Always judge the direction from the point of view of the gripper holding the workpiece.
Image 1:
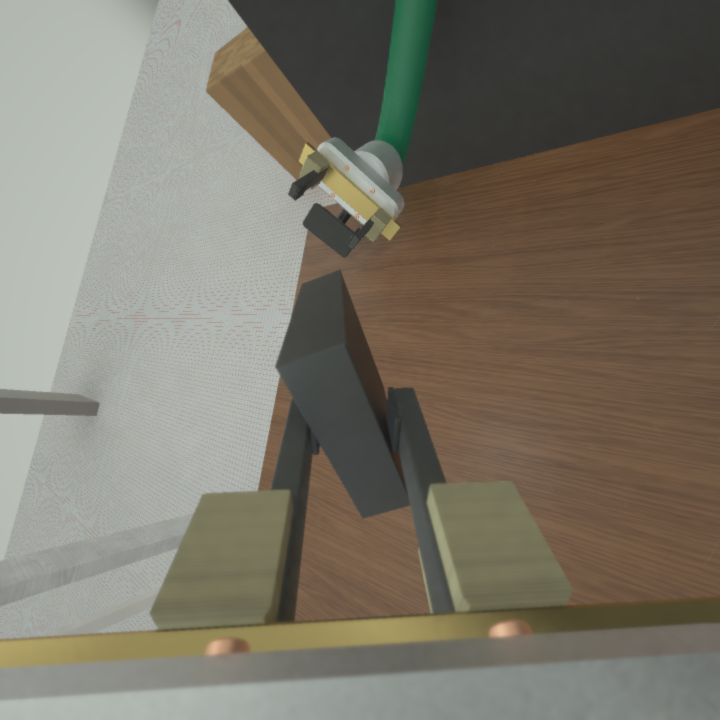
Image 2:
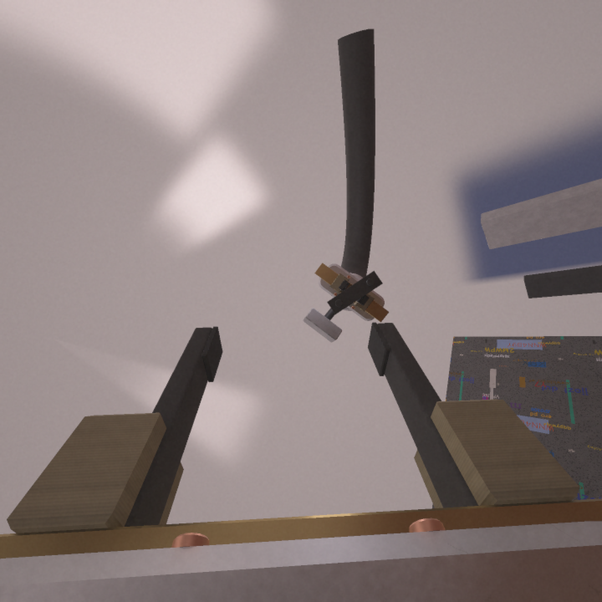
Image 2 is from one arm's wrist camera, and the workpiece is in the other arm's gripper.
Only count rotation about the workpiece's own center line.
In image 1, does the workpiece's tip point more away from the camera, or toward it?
Away
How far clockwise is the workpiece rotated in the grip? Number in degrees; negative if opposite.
-19
